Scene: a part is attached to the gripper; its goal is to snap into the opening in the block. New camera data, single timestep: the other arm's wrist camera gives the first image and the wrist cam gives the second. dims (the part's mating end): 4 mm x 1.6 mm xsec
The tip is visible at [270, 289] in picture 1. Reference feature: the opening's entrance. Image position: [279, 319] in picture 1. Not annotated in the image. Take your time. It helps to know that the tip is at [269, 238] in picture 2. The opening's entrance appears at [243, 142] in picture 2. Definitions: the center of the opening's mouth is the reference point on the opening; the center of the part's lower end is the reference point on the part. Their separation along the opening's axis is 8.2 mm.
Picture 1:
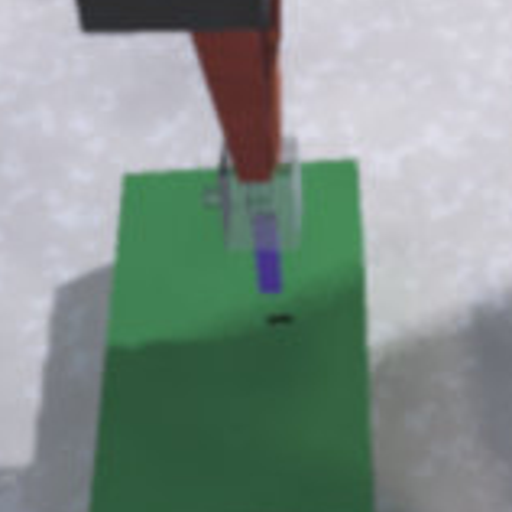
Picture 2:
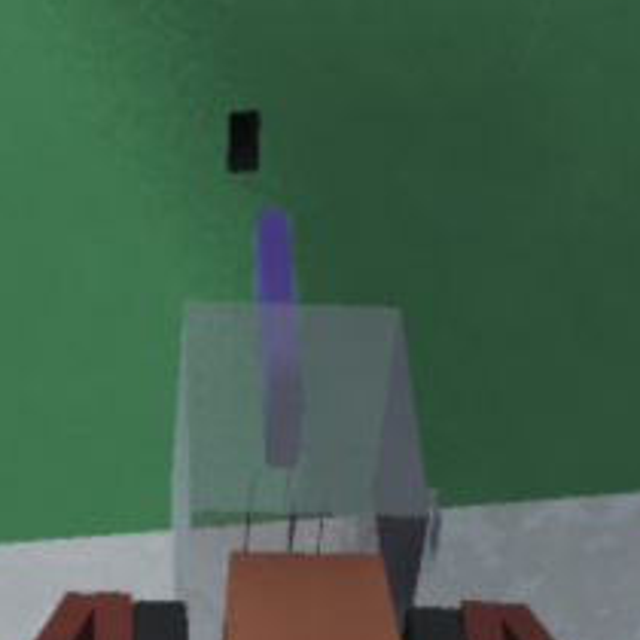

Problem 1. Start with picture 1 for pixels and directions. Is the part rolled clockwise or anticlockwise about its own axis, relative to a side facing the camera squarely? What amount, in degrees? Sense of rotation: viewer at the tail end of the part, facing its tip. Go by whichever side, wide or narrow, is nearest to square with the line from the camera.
Unclear from this view: somewhere between 36° clockwise and 8° anticlockwise. I'd look again from closer, or from another side.

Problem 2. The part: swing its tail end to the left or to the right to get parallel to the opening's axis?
Left

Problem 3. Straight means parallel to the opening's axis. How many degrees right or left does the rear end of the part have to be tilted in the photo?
2° left.

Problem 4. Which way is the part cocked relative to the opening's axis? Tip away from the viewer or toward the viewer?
Toward

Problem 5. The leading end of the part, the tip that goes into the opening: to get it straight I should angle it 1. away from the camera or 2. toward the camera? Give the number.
1

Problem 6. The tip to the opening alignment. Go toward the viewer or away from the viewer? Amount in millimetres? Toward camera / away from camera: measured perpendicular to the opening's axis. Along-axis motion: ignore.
0.3 mm away

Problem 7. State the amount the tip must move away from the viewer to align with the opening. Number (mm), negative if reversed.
0.3
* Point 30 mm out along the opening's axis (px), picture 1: [261, 197]
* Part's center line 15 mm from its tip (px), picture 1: [264, 222]
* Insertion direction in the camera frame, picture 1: [0.09, 0.65, 0.75]
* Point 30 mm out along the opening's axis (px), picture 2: [327, 501]
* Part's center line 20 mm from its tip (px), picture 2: [288, 480]
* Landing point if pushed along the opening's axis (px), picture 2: [249, 152]
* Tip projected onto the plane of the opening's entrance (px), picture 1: [275, 321]
